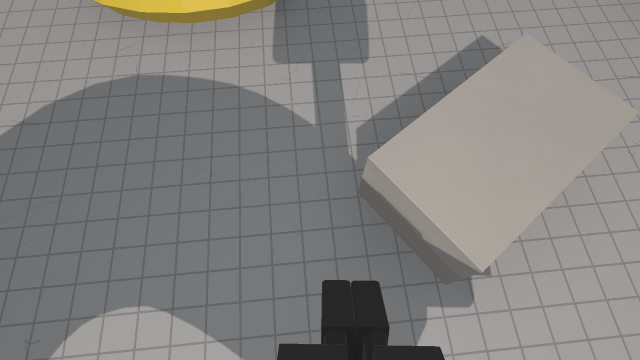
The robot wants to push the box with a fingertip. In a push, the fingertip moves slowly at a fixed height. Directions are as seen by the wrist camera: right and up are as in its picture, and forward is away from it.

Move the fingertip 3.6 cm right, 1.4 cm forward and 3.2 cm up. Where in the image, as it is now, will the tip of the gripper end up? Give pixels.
(445, 203)

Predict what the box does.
It slides along with almost no turn.

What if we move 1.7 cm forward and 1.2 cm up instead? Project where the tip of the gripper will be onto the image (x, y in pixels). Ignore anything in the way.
(345, 256)
